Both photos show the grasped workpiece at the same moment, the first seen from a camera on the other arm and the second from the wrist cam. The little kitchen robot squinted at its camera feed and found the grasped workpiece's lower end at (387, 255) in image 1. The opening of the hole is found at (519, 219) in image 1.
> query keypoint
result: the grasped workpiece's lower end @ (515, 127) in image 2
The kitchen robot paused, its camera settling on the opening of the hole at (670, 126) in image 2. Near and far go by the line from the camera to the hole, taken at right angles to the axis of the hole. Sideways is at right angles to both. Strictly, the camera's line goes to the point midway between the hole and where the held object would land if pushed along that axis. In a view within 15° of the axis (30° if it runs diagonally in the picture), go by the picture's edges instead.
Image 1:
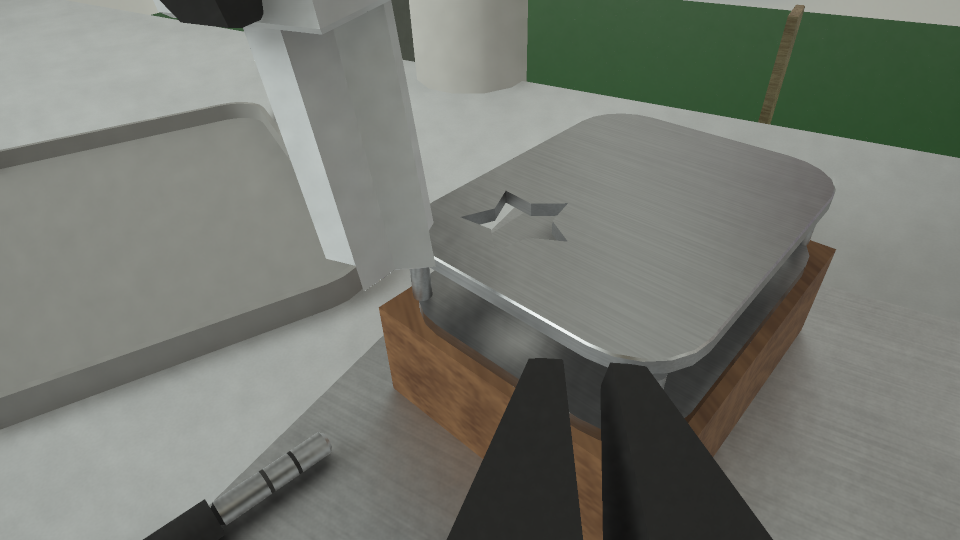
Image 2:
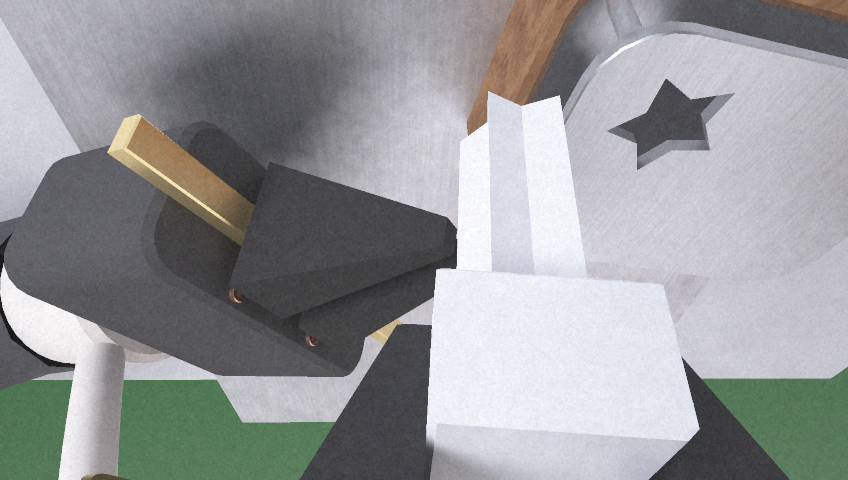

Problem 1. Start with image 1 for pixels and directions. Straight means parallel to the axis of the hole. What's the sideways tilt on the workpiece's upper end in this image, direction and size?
Left, 4°
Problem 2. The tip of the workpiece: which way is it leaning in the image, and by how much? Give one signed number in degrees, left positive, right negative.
-4°
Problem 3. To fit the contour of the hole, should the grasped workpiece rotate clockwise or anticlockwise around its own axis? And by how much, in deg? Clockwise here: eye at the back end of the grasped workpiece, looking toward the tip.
12° clockwise
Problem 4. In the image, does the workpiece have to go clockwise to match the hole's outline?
Yes.
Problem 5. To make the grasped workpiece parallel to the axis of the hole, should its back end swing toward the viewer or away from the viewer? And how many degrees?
3° away
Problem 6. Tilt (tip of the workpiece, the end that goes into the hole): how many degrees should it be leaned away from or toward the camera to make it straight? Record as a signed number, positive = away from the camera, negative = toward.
-3°
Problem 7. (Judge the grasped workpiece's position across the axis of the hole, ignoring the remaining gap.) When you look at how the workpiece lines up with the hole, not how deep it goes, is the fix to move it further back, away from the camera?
Yes
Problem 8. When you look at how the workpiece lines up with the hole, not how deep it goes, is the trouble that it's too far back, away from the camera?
No
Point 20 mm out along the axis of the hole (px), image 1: (520, 141)
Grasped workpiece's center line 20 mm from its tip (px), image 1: (362, 162)
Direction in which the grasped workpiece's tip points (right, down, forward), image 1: [0.10, 0.76, 0.65]
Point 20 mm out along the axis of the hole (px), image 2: (697, 192)
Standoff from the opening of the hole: 11 mm
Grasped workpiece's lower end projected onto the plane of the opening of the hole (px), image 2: (509, 94)
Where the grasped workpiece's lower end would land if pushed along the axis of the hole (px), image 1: (394, 297)
